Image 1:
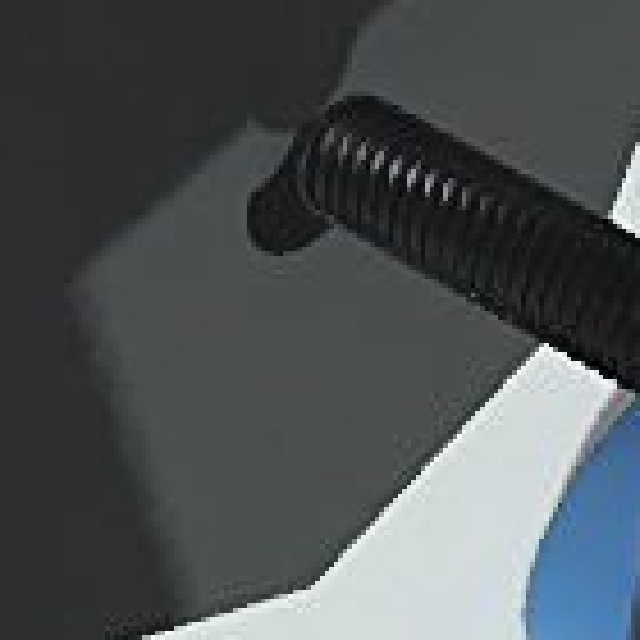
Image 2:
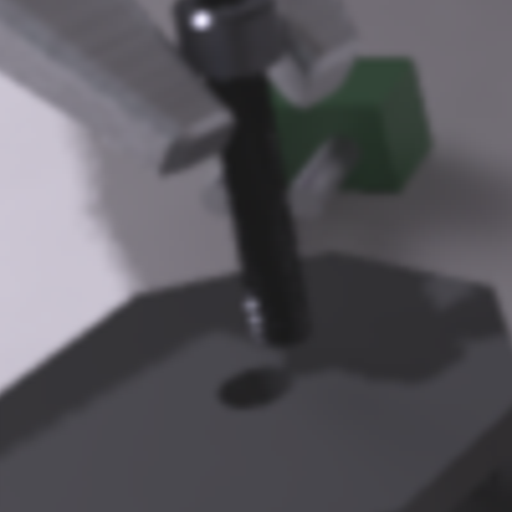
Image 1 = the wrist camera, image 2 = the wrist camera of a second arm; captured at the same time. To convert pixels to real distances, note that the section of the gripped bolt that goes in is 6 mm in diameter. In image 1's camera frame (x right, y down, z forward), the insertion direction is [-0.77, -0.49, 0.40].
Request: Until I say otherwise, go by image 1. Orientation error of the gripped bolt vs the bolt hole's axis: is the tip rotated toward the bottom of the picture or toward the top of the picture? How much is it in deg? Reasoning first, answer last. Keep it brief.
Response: Tip at x=341, y=151
10 mm back along its center line: x=508, y=243
If it were straight, that would be at x=506, y=261
The difference has a component of 15.5 px toward the top of the picture
At about 23.51 px/mm, that's 15.5 / 23.51 = 0.7 mm
Its back end leans asin(0.7 / 10) = 4° that way, so its tip points toward the bottom of the picture
Answer: Down, 4°
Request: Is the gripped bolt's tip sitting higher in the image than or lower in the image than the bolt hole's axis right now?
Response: Higher
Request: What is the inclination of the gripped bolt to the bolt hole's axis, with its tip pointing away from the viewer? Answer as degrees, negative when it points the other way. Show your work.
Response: If it were straight, the gripped bolt would be seen about 56° from end-on
It's seen about 53° from end-on
Its back end leans 56 - 53 = 3° toward the viewer, so its tip points away from the viewer
Answer: 3
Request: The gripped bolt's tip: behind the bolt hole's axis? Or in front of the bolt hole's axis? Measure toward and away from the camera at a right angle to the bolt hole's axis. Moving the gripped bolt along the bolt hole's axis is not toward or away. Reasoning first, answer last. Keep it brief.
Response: Image 1: tip at x=341, y=151, bolt hole at x=308, y=184
Image 2: tip at x=282, y=334, bolt hole at x=255, y=387
Let g be the gap along the axis, d the offset away from image 1's camera, and s the offset downward in image 1
s ≈ -2.1 mm
In image 1 it looks 0.4 mm out along the axis: 0.83 g + 0.56 d + 0.01 s = 0.4
In image 2 it looks 4.3 mm out along the axis: 0.86 g - 0.44 d + 0.25 s = 4.3
Solving: g = 3.4 mm, d = -4.3 mm
Answer: In front
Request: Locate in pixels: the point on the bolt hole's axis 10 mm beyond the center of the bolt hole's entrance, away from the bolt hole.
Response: x=464, y=290
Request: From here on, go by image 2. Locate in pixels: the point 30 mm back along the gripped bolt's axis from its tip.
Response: x=230, y=42
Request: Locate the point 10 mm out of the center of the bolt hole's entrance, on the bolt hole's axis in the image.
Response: x=229, y=299
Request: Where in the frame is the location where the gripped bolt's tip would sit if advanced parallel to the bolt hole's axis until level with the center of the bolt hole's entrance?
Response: x=290, y=364
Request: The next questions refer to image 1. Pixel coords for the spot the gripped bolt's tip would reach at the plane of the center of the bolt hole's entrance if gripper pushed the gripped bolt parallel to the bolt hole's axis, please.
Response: x=288, y=116
